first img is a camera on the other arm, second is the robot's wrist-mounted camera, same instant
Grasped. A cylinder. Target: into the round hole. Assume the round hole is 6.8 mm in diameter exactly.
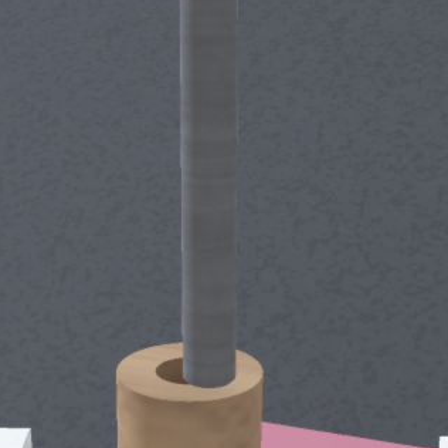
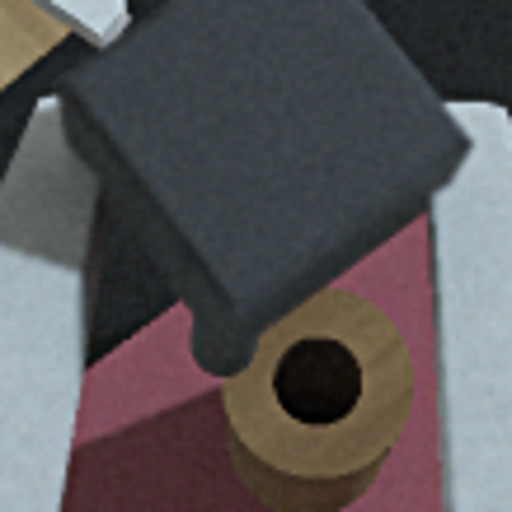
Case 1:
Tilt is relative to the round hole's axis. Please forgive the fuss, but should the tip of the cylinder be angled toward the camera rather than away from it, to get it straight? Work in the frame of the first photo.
No
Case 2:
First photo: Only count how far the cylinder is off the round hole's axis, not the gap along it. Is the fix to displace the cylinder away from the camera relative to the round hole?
Yes
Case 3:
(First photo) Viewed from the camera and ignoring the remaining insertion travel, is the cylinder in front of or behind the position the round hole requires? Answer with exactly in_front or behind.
in_front
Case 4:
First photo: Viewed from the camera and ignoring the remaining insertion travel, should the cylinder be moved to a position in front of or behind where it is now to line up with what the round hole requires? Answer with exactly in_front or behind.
behind
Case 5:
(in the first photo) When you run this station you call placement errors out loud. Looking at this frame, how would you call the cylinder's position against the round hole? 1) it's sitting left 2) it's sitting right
2
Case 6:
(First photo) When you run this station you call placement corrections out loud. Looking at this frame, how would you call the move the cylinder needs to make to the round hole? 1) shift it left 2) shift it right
1
